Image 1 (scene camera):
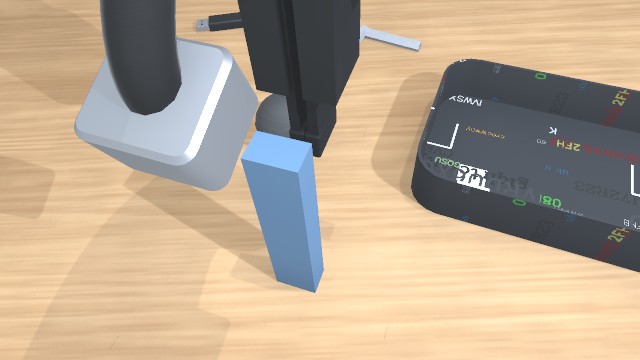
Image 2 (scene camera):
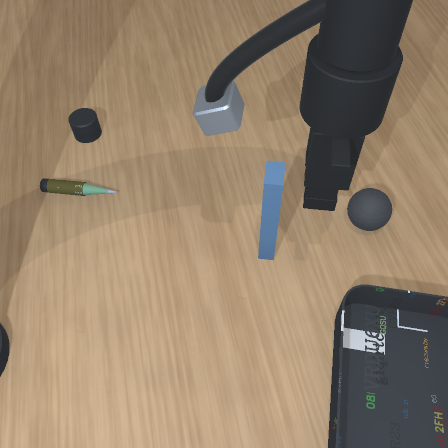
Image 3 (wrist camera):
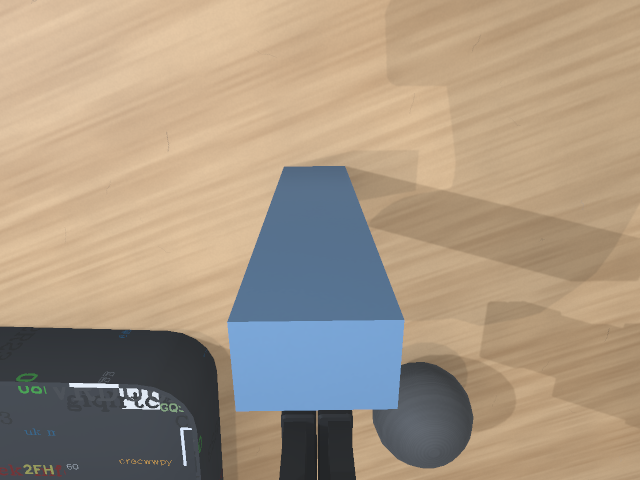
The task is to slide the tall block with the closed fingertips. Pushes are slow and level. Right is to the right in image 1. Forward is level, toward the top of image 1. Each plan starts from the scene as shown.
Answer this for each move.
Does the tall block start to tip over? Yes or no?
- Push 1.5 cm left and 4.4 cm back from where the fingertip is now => Yes
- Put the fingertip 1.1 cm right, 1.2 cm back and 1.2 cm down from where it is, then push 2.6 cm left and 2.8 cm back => Yes
